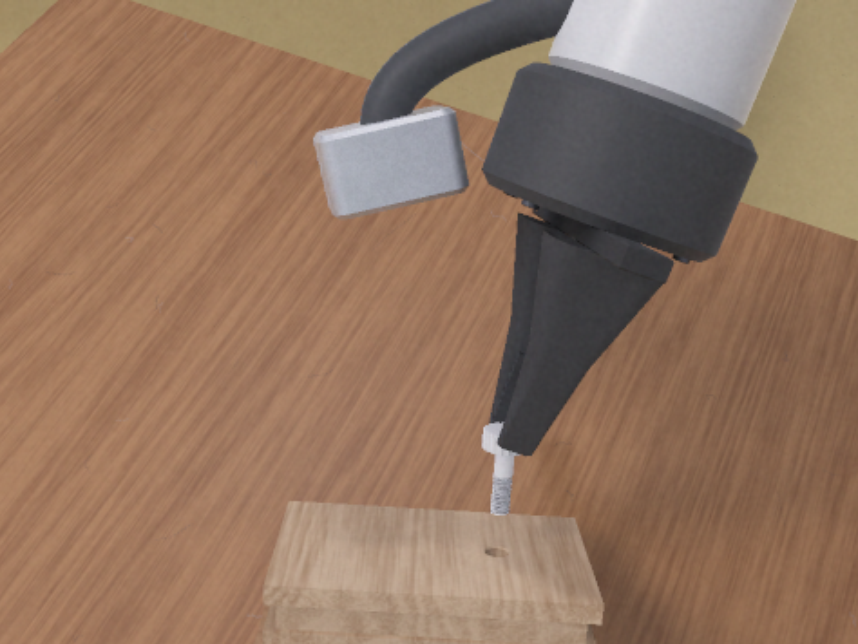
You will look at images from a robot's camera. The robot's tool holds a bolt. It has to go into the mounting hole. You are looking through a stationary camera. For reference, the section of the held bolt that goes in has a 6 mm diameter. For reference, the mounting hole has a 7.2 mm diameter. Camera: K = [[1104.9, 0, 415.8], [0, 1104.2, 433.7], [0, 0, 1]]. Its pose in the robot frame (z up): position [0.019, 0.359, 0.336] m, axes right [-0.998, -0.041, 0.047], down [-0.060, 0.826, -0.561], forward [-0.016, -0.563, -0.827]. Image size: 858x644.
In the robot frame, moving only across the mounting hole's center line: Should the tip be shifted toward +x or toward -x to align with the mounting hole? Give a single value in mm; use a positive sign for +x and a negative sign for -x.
0
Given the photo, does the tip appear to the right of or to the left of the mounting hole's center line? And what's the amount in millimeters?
0 mm
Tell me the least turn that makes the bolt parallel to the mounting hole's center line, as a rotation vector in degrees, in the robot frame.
[0, 0, 0]
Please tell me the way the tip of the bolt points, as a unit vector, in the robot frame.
[0.00, 0.60, -0.80]
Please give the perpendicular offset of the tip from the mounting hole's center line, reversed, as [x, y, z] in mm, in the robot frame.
[-0.3, 0.0, 0.0]
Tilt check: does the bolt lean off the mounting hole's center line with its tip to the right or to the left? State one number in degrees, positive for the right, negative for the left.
0
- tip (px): (499, 512)
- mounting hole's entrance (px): (496, 551)
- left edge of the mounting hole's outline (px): (485, 550)
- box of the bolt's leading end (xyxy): [490, 508, 509, 516]
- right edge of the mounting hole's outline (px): (508, 552)
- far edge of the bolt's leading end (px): (499, 508)
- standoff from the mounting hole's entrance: 13 mm
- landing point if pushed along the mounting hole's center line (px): (495, 551)
